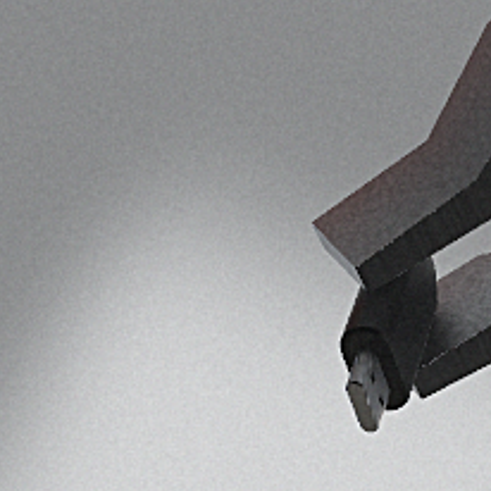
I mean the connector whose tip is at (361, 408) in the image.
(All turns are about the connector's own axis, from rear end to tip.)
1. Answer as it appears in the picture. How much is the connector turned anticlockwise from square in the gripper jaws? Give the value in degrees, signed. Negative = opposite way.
-6
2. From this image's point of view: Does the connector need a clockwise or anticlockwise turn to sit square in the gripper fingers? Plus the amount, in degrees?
Anticlockwise, 6 deg
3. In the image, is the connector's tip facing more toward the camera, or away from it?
Toward
